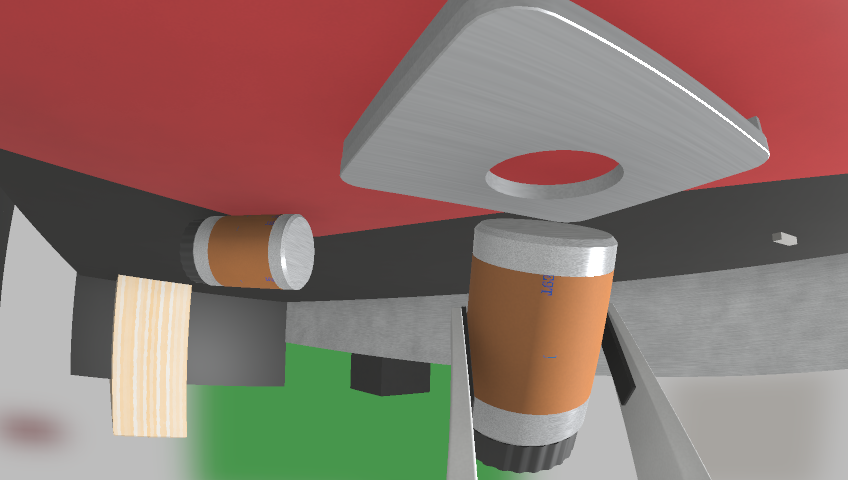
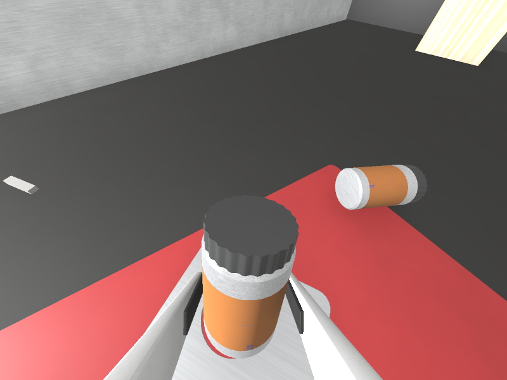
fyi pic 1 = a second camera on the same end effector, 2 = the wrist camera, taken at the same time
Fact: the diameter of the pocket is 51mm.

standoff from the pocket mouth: 19 mm
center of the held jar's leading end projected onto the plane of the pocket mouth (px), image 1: [544, 175]

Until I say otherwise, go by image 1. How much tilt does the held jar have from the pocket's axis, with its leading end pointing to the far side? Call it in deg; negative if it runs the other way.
-20

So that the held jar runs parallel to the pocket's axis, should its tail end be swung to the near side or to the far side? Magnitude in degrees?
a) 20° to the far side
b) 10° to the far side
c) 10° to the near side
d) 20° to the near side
d
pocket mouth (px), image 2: [233, 315]
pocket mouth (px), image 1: [554, 178]
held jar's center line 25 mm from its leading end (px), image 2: [242, 293]
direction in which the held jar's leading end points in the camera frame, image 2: [-0.09, 0.88, 0.46]
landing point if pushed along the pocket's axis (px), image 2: [239, 319]
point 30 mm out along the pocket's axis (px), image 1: [558, 260]

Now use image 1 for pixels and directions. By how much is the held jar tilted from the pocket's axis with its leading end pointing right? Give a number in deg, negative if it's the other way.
+8

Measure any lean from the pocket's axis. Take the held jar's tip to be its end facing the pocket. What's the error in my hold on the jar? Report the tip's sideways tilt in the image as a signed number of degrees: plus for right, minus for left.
8°
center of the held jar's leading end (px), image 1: [547, 227]
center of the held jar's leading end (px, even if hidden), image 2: [240, 315]
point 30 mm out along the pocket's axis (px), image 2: [233, 308]
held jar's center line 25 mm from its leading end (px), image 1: [538, 297]

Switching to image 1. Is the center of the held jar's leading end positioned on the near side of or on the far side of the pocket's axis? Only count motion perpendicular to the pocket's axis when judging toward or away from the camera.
near side

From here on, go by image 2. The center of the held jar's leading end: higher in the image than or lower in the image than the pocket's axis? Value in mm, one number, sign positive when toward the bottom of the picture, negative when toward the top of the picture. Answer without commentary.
+2

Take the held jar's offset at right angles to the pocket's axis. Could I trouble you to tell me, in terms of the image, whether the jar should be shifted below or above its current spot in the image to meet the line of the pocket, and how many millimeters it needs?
Above, 2 mm

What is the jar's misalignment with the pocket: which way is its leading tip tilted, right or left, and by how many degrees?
Left, 2 degrees

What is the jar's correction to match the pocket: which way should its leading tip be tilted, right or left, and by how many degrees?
Right, 2 degrees
